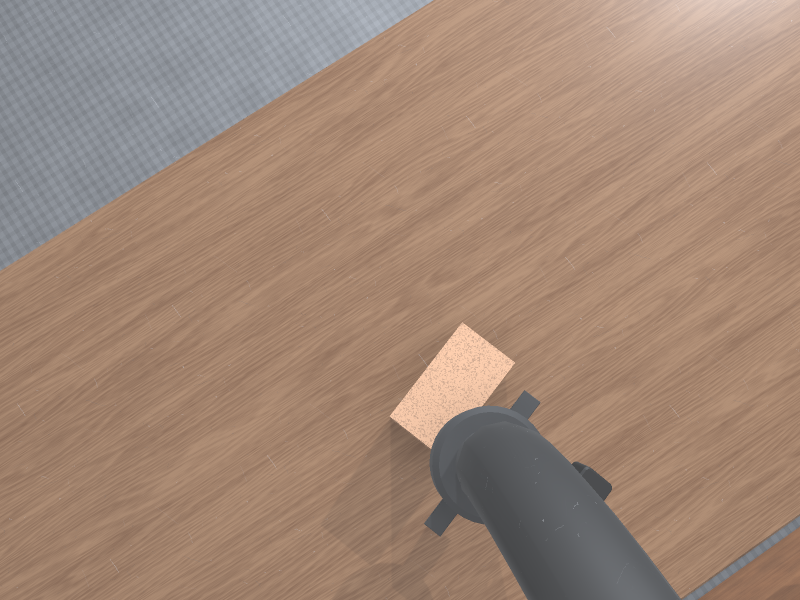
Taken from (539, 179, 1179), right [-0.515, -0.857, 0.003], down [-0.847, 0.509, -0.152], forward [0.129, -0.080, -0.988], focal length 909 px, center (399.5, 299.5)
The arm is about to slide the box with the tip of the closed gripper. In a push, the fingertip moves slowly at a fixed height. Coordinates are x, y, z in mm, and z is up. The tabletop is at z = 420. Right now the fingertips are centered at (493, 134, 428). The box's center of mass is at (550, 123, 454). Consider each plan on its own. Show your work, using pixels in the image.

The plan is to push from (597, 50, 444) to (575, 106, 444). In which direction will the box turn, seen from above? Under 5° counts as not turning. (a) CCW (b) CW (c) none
Center of mass: (450, 391)
Path: (496, 297) to (451, 354)
Looking along the push, its line passes 17 mm right of the center of mass.
Pushing on the right turns it counterclockwise.
Answer: a

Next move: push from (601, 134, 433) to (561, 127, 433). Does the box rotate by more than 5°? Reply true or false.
Center of mass: (450, 391)
Path: (406, 346) to (438, 383)
Looking along the push, its line passes 1 mm right of the center of mass.
That leaves almost no lever to turn it.
Answer: false

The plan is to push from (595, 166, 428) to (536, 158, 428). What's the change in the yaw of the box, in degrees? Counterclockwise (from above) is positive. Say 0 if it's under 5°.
Center of mass: (450, 391)
Path: (376, 373) to (422, 430)
Looking along the push, its line passes 36 mm right of the center of mass.
Pushing on the right turns it counterclockwise.
Answer: 23
